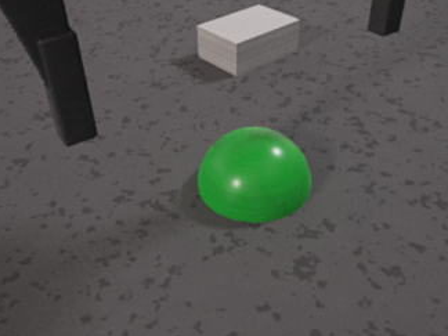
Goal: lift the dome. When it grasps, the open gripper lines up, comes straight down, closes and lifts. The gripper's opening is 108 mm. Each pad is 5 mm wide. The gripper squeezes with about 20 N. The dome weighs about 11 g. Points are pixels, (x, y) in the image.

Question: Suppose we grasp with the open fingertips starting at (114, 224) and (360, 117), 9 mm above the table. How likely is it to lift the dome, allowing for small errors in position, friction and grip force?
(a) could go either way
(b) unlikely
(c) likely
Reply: a
